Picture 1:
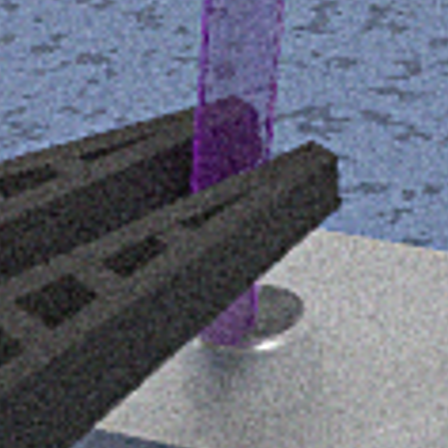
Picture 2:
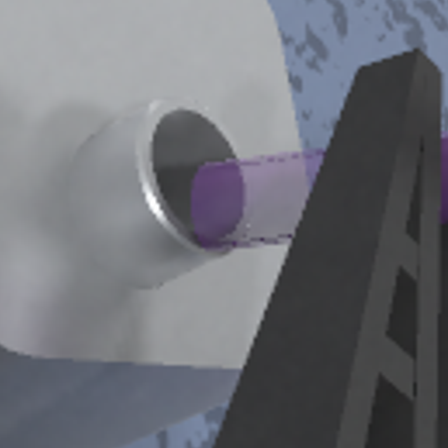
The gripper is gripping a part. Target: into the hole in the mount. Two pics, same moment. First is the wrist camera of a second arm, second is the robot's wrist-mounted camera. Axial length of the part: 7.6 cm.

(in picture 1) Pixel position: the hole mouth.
(247, 312)
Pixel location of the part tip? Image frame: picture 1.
(220, 316)
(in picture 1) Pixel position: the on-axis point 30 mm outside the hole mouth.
(224, 59)
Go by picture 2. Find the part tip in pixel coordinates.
(210, 207)
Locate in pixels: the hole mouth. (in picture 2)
(199, 172)
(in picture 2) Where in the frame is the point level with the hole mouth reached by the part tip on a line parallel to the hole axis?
(198, 213)
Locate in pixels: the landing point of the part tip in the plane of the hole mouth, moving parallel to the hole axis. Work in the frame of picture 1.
(221, 328)
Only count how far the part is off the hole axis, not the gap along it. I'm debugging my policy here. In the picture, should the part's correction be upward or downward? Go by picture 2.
Upward
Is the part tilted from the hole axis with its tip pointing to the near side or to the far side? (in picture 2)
near side
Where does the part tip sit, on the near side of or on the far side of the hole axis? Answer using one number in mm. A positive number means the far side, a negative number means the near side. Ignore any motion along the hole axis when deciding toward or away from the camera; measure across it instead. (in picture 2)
-2.5
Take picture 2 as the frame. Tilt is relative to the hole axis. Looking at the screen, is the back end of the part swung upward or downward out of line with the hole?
downward
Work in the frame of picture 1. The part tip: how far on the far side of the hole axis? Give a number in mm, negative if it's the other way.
-2.9
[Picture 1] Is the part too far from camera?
No
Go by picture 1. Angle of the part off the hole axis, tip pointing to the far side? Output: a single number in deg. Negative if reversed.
18.5
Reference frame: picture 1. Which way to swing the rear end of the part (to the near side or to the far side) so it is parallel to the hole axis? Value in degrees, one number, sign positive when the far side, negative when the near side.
18.5
